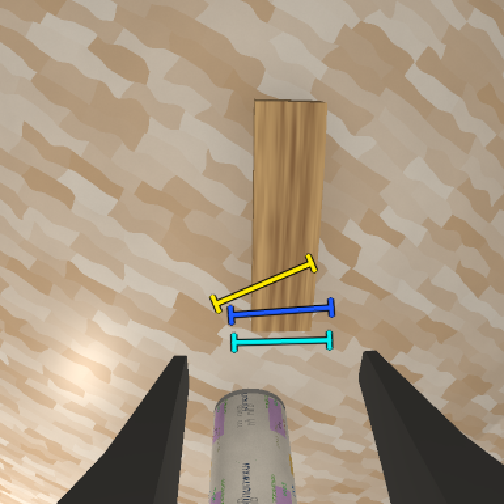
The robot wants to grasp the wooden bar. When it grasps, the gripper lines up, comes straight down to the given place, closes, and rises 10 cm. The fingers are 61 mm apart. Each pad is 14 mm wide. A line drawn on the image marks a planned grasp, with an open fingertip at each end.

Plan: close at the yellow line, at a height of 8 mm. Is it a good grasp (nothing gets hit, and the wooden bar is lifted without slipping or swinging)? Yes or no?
No
